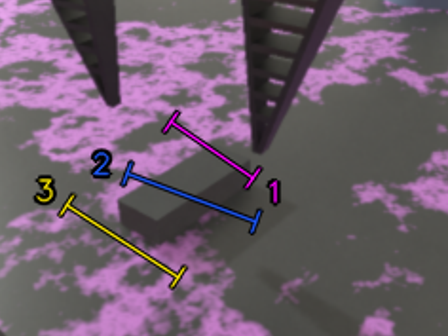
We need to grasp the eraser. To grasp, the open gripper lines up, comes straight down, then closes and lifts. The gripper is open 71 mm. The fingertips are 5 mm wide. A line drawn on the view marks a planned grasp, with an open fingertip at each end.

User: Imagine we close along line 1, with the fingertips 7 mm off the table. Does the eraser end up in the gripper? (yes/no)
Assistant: no
